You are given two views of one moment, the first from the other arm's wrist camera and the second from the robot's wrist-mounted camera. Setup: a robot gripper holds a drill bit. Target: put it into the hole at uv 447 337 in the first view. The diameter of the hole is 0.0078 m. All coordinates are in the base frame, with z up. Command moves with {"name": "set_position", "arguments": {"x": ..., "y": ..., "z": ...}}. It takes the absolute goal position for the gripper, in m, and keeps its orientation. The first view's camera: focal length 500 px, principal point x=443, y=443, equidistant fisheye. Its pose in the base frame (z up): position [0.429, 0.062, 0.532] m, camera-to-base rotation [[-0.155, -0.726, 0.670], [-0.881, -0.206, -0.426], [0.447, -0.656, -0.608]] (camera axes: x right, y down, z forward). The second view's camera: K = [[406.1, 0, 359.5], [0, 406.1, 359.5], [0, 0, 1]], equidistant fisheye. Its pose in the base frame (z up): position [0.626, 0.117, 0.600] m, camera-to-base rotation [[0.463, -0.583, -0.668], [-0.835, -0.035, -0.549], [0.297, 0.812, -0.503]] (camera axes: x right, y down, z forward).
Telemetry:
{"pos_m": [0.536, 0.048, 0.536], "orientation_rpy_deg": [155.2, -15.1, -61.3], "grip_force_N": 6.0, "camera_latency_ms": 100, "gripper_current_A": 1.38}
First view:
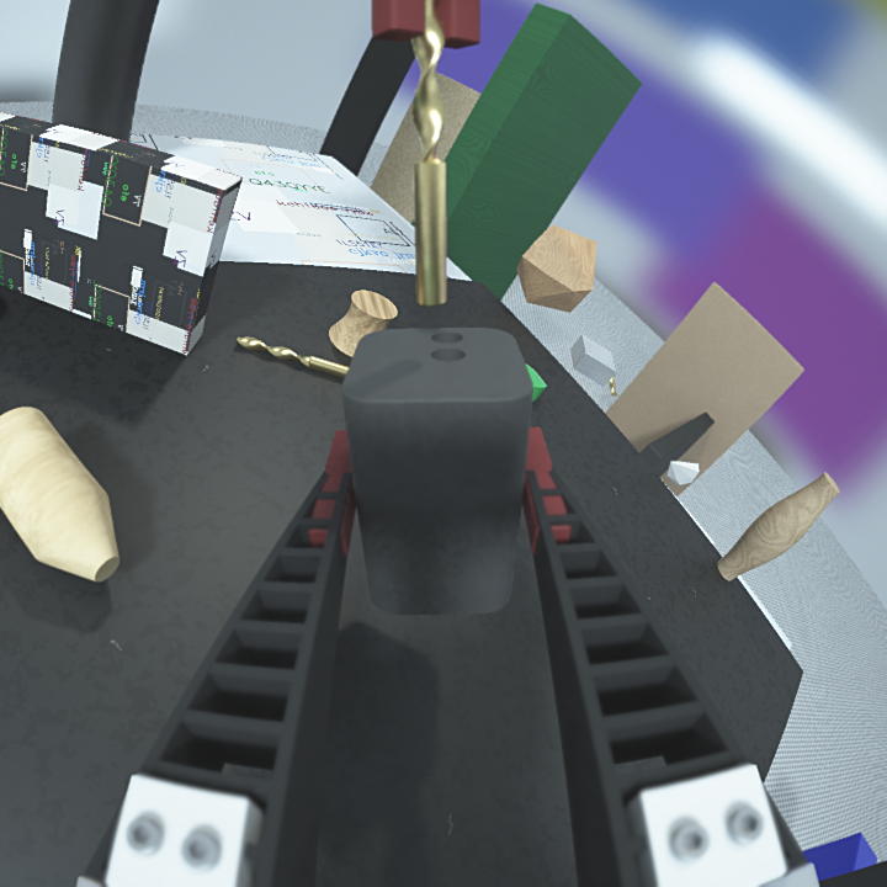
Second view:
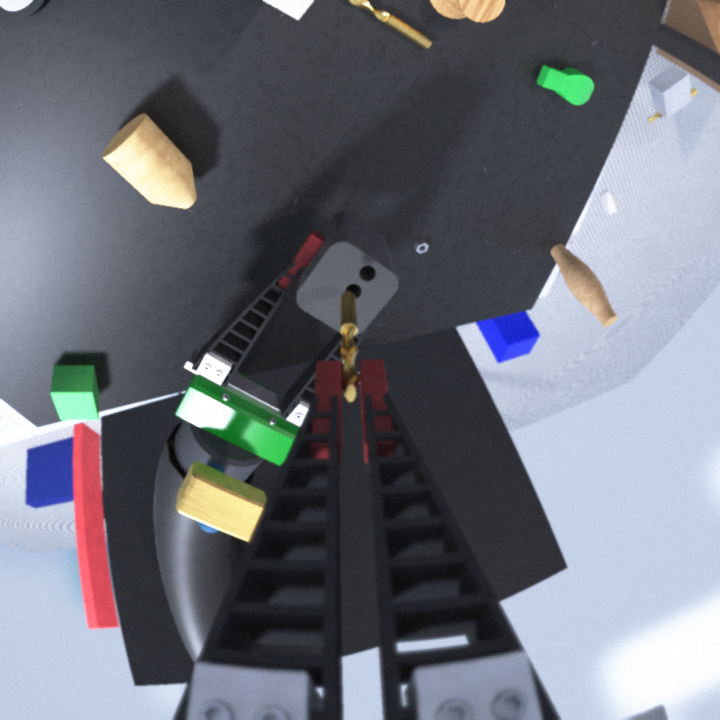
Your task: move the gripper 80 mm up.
{"name": "set_position", "arguments": {"x": 0.536, "y": 0.048, "z": 0.616}}
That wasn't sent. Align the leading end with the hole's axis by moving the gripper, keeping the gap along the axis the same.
{"name": "set_position", "arguments": {"x": 0.546, "y": 0.042, "z": 0.536}}
